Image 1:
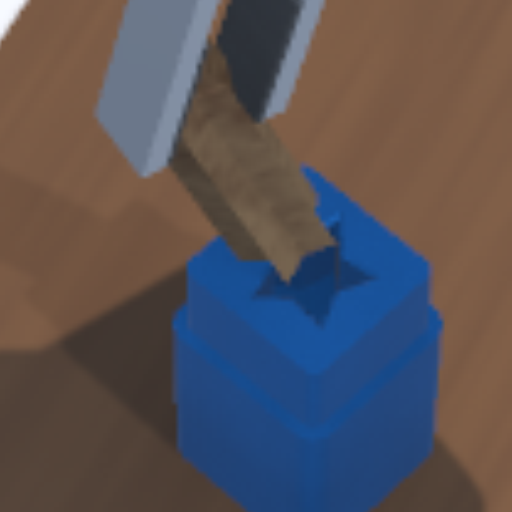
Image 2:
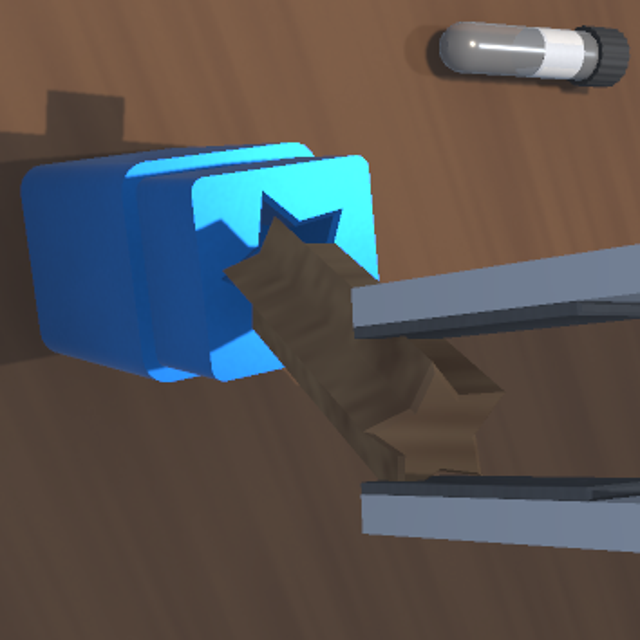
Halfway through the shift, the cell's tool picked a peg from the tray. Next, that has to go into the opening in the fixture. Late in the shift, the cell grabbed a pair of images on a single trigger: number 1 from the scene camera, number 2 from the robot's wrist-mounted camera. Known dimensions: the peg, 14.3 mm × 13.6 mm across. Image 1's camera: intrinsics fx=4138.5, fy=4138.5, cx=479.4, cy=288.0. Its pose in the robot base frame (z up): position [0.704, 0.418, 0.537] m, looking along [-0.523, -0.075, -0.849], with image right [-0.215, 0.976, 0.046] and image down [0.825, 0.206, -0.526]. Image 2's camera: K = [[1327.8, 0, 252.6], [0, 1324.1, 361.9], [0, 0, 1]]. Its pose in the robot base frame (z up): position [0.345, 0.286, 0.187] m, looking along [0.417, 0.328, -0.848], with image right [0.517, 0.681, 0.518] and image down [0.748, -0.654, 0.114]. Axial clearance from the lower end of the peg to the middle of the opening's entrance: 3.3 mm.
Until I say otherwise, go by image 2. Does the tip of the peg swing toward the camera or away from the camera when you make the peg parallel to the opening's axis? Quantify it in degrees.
Toward, 10 deg
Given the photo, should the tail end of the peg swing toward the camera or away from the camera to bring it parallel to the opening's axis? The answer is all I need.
Away
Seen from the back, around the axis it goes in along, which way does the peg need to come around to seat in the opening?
Counterclockwise
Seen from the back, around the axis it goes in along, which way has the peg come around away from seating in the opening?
Clockwise
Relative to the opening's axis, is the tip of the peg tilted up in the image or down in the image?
Up
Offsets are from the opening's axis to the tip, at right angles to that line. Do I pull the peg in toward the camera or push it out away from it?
Push it out away from the camera, 3.8 mm.
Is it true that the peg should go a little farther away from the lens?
Yes
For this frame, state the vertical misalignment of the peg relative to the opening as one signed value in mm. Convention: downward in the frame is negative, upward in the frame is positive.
-1.0 mm
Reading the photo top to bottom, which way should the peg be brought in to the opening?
Toward the top
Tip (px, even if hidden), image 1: [288, 238]
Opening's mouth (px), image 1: [309, 268]
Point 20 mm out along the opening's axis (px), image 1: [310, 189]
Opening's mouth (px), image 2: [292, 266]
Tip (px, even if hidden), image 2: [280, 272]
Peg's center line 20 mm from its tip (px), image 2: [343, 337]
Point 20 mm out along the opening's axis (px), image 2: [390, 275]
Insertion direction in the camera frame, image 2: [-0.52, -0.11, 0.85]
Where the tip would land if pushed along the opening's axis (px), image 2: [265, 271]
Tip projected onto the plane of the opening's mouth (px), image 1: [288, 251]
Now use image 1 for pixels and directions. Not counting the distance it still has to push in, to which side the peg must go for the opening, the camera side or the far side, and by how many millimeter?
To the camera side, 2.7 mm.
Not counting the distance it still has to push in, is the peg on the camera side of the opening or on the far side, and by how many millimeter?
On the far side, 2.7 mm.
